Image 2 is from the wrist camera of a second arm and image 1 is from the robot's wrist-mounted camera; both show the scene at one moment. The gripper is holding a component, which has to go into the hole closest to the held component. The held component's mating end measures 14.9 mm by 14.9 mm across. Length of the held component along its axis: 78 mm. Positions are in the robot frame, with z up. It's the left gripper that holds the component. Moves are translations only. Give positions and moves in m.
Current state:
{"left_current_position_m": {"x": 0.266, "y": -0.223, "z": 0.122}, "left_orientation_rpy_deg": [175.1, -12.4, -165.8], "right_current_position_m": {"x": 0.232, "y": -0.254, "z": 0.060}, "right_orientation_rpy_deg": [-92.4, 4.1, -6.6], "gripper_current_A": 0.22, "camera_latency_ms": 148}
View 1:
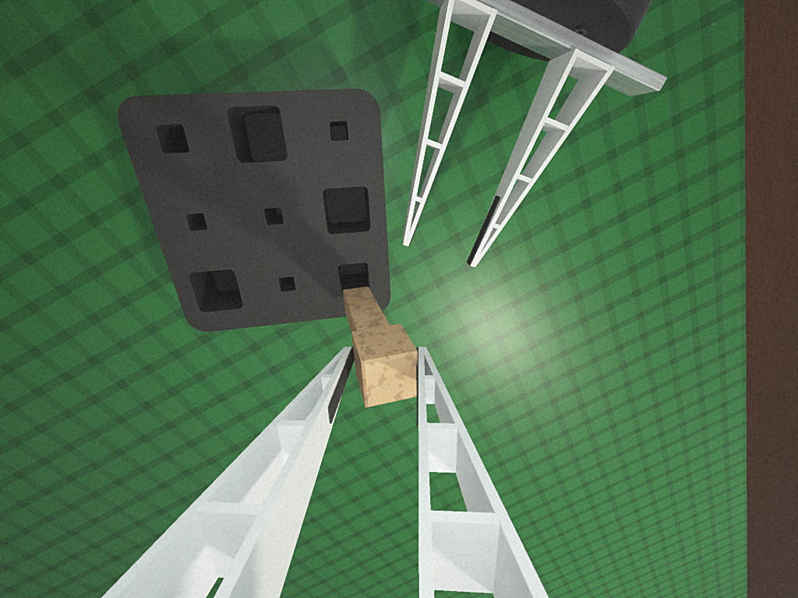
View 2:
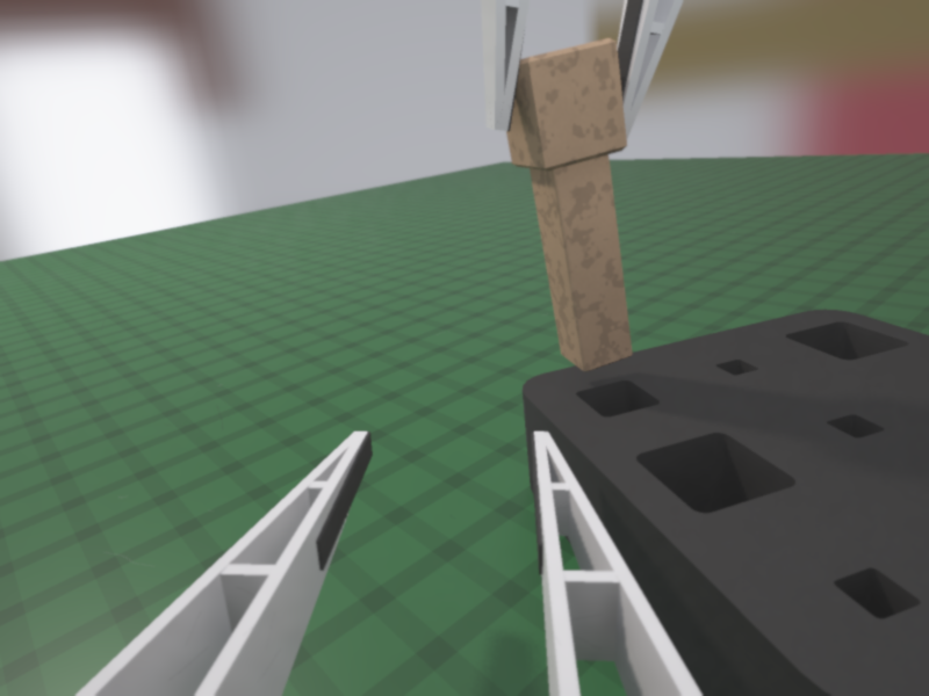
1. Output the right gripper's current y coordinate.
-0.254 m
